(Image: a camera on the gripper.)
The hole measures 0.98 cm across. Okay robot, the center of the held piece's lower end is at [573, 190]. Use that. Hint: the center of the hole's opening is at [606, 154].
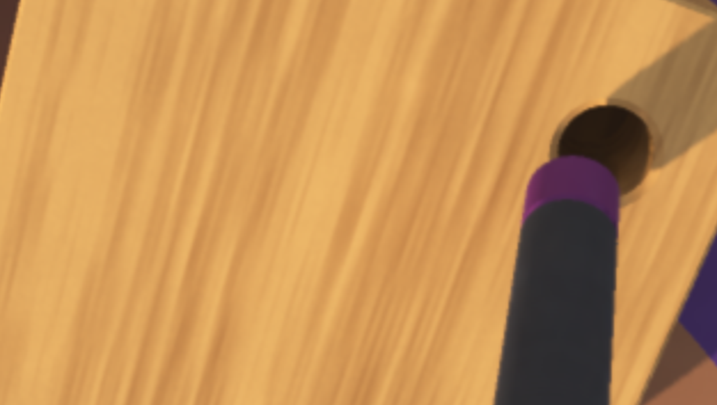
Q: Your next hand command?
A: Swing the held piece's back end 11 degrees right and 15 degrees closer to the camera, pivoting on its leading end. Move the held piece 4 mm right and 2 mm closer to the camera. Then guide it straight in.
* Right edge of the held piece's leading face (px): [609, 184]
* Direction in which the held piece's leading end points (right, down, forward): [0.11, -0.63, 0.77]
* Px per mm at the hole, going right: 10.1
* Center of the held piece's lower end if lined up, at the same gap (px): [609, 162]
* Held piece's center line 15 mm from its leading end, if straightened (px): [583, 238]
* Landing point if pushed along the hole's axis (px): [571, 182]
